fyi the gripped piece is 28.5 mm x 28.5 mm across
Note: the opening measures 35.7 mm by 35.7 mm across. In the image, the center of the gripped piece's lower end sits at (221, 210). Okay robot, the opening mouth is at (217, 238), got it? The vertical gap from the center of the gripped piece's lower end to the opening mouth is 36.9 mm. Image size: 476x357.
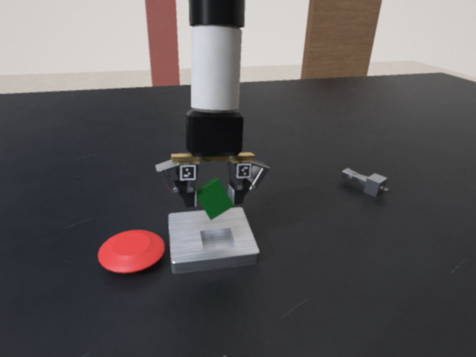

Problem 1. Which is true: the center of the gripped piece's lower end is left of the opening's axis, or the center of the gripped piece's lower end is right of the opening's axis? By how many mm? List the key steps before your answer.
Lower end at (221, 210), opening at (217, 238)
Gap along the axis ≈ 36.9 mm
Pushed straight in, it lands at (220, 238)
Its miss has a component of 3.2 px right
Scale that way ≈ 0.89 px/mm
Offset = 3.2 / 0.89 = 3.6 mm
Answer: right, 3.6 mm

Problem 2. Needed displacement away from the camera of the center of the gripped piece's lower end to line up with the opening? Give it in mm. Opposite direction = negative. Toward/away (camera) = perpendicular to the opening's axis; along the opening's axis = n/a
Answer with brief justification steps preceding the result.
Lower end at (221, 210), opening at (217, 238)
Gap along the axis ≈ 36.9 mm
Pushed straight in, it lands at (220, 238)
Its miss has a component of 0.8 px farther from the camera
Scale that way ≈ 0.56 px/mm
Offset = 0.8 / 0.56 = 1.4 mm
Answer: -1.4

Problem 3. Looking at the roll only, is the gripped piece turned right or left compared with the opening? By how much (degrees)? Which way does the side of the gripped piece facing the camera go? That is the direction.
right, 3°

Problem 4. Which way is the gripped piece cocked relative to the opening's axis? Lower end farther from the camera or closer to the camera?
closer
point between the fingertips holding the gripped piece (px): (212, 202)
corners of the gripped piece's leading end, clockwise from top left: (209, 214), (230, 202), (233, 206), (211, 219)
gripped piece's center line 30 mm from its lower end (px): (206, 187)
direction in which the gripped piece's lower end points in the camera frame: [0.50, 0.85, 0.17]
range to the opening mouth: 40.9 cm
